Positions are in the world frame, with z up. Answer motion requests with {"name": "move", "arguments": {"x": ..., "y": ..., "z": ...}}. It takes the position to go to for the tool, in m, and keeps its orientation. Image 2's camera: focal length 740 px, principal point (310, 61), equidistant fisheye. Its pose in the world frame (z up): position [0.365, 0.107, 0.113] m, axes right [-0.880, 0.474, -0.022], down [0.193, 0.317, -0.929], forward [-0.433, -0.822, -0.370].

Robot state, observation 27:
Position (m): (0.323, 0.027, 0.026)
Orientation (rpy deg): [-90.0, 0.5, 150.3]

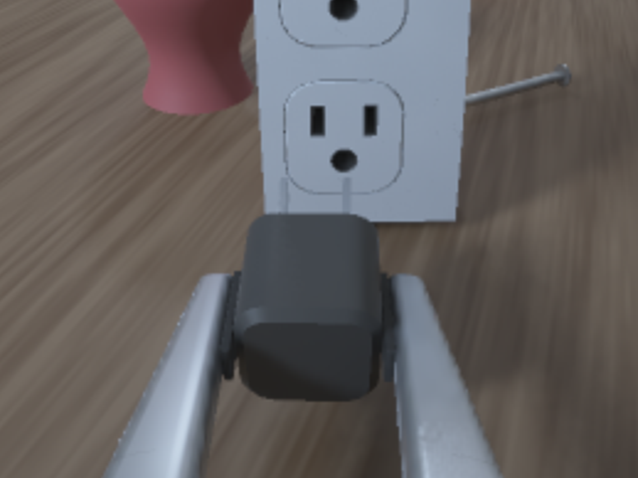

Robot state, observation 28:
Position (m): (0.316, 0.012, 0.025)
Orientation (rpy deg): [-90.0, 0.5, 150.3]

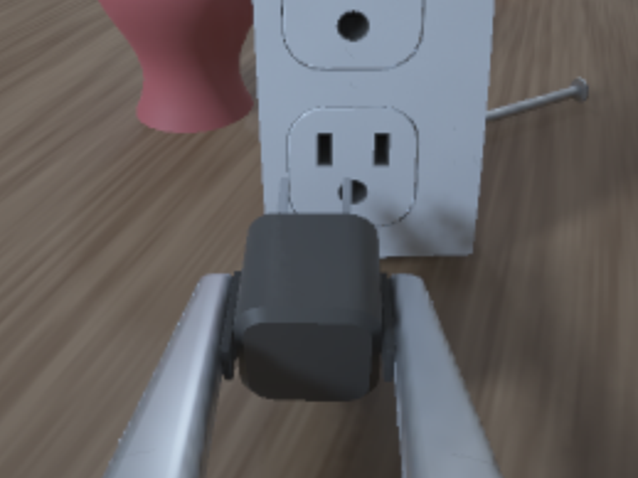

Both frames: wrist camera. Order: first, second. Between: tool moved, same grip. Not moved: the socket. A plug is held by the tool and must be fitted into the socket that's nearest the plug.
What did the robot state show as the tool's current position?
(0.316, 0.012, 0.025)
